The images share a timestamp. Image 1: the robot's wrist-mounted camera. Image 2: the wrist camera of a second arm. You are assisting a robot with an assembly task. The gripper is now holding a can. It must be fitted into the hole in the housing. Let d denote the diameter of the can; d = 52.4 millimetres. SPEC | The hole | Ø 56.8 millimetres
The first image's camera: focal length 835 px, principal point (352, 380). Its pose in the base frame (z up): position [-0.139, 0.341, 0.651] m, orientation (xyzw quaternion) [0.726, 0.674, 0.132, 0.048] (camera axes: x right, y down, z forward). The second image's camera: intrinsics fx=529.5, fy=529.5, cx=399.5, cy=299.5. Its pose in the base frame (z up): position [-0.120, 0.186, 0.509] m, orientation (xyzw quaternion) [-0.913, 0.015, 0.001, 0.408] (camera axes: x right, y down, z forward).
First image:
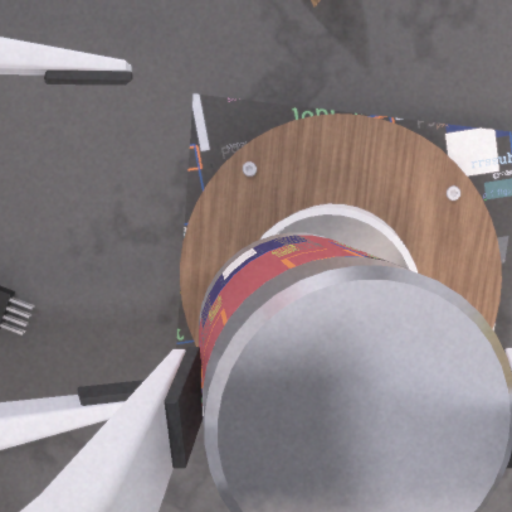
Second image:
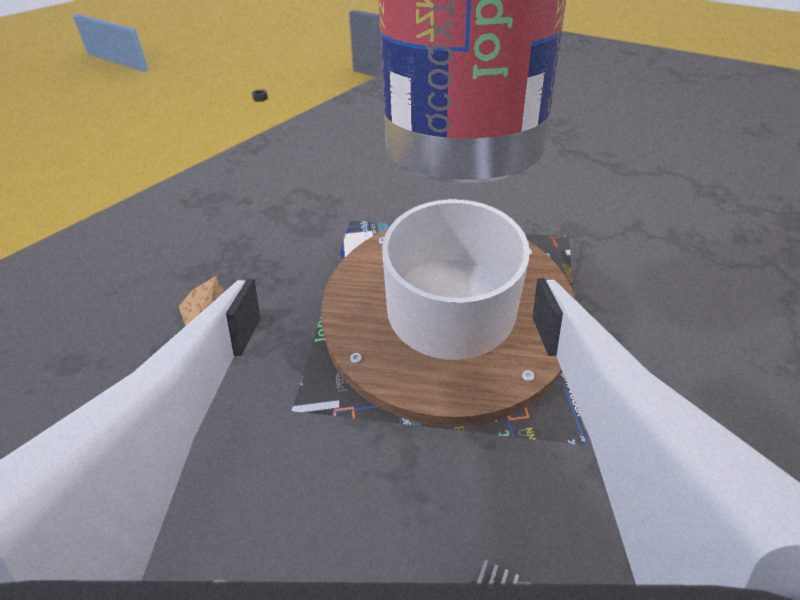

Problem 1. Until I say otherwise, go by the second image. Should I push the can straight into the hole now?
No. Tilt the can's rear end 11 deg to the near side, pivoting on its leading end. Shift the can 7.2 mm to the far side. Then push it straight in.
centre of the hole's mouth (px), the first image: (329, 301)
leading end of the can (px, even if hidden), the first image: (295, 329)
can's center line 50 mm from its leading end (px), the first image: (324, 368)
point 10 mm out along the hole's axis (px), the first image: (328, 305)
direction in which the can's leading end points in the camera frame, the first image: [-0.19, -0.22, 0.96]
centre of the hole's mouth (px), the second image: (455, 246)
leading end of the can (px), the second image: (464, 150)
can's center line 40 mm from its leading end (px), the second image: (470, 18)
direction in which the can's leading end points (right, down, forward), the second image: [0.03, 0.78, 0.62]
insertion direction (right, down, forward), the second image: [0.03, 0.64, 0.76]
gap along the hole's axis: 51.7 mm
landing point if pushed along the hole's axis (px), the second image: (456, 258)
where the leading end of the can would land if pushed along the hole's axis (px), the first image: (308, 302)

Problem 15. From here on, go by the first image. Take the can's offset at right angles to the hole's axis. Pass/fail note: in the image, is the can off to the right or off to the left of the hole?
Off to the left
